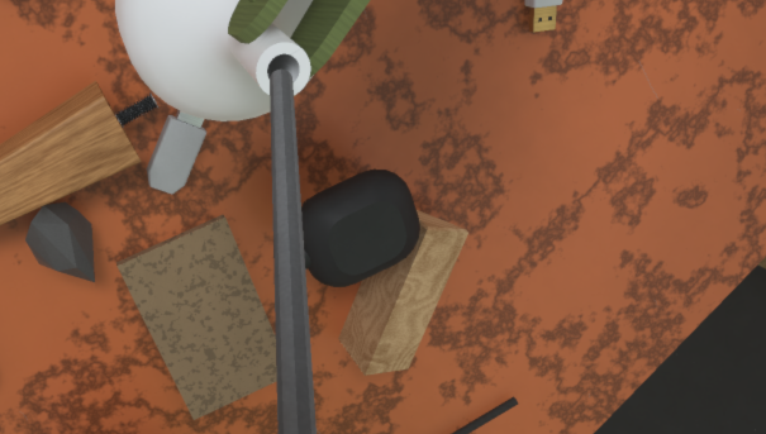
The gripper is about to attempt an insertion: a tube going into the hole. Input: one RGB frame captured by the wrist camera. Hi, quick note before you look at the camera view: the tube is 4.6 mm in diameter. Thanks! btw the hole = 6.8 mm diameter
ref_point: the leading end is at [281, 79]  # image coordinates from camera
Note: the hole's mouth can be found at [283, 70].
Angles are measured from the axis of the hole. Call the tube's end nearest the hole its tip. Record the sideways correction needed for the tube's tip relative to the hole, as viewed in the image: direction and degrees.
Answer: Left, 12°
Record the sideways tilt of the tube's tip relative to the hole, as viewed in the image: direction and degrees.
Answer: Right, 12°
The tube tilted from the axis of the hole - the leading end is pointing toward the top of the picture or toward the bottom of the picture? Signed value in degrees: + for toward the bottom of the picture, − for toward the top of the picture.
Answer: -12
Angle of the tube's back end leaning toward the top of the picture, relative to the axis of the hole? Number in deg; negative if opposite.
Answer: -12
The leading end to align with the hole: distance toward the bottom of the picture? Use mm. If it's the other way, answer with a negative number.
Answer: -0.4
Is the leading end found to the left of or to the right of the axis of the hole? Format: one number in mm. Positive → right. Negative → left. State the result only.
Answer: -1.8
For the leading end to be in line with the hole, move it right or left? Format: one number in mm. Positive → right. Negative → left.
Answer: 1.8
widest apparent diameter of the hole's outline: 34 px
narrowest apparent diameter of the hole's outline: 31 px
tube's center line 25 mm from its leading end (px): [284, 144]
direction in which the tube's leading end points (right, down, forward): [0.00, -0.63, 0.78]
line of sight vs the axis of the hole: 19°
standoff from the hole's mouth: 5.5 mm
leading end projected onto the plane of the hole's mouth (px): [274, 73]
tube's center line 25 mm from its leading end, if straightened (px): [314, 115]
